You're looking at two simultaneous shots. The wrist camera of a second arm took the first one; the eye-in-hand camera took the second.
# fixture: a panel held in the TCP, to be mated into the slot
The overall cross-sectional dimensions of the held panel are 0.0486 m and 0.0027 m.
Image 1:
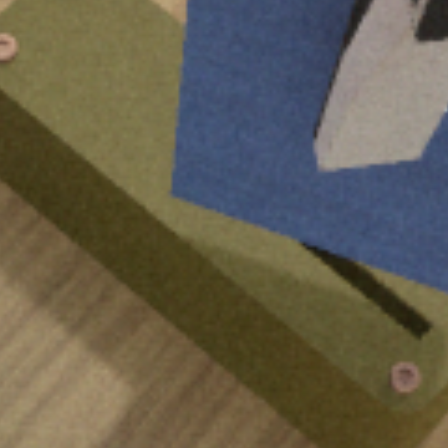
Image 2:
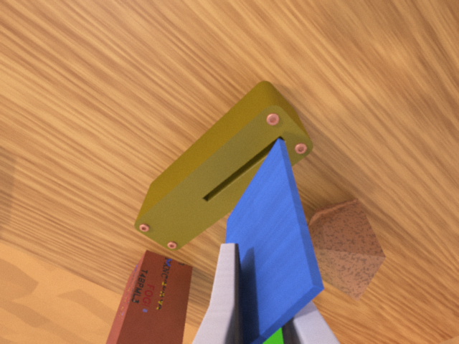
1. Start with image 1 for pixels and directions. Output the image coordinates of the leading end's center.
[316, 239]
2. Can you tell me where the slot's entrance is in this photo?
[310, 237]
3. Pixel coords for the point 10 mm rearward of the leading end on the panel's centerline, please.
[324, 207]
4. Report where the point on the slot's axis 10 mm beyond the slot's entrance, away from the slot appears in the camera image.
[317, 209]
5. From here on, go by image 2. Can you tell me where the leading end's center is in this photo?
[252, 184]
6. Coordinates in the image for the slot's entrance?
[241, 171]
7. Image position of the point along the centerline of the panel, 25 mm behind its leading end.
[254, 224]
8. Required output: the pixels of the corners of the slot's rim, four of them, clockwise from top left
[202, 198], [280, 136], [285, 141], [207, 202]
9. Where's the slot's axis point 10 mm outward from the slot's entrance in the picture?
[241, 184]
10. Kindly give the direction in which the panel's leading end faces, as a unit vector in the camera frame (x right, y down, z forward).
[0.04, -0.55, 0.83]
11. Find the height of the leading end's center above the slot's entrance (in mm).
9.1
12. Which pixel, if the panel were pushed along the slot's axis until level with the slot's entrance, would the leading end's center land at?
[251, 172]
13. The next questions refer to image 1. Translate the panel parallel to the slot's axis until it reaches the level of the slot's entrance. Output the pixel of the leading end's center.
[309, 264]
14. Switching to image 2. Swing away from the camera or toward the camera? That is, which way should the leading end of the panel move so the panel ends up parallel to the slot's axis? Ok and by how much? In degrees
1° toward
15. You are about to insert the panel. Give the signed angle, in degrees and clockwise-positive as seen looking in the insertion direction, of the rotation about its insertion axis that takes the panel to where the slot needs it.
+21°
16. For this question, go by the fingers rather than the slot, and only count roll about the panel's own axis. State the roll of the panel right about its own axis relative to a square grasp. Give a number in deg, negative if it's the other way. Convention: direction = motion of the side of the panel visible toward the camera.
31
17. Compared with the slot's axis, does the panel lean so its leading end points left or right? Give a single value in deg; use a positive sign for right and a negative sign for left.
2
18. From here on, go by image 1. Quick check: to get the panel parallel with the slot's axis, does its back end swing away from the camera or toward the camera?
Toward
